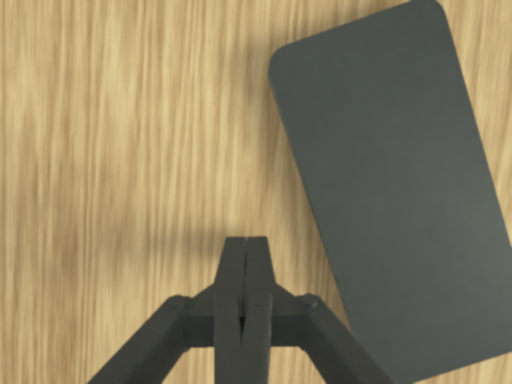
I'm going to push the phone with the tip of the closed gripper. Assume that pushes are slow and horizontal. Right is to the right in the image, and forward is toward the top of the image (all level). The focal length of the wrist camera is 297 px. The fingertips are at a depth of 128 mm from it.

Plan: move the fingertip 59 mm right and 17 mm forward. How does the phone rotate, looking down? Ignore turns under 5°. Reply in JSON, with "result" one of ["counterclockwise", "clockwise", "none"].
{"result": "none"}

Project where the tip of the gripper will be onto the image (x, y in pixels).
(384, 210)

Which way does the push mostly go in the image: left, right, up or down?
right

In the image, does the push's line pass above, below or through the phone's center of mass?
Through it

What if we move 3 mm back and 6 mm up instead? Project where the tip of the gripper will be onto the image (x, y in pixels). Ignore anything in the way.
(246, 261)

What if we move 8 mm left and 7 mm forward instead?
(227, 234)

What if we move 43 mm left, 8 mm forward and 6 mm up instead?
(140, 234)
